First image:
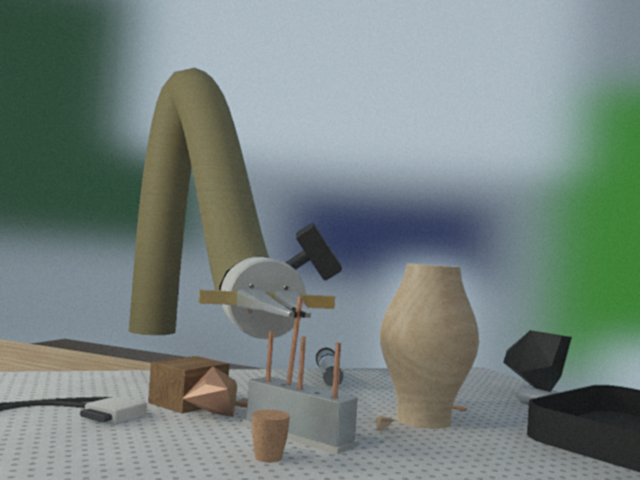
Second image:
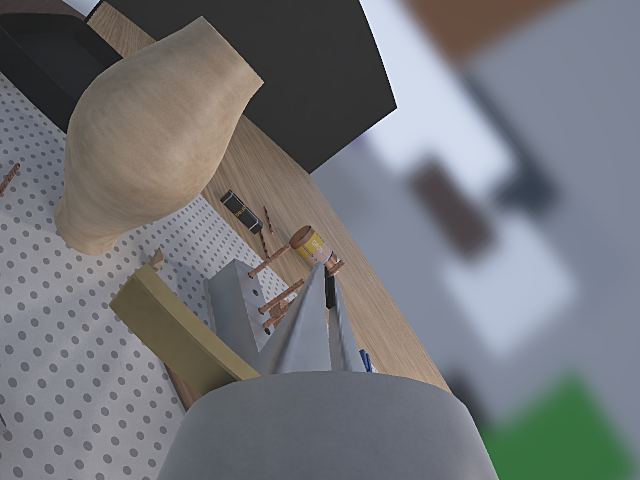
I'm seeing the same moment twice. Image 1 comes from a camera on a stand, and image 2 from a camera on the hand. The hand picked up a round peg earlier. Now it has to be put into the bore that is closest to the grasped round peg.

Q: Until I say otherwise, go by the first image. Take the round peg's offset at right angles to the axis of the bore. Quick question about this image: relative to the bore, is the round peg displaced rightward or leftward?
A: It's displaced rightward.
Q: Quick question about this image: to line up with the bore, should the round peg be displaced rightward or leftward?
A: It should be displaced leftward.
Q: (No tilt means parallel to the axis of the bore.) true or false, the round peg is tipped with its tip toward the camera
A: false
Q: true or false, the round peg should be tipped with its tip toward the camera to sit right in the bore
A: true
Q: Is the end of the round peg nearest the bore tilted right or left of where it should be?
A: left
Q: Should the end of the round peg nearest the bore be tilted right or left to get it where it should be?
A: right
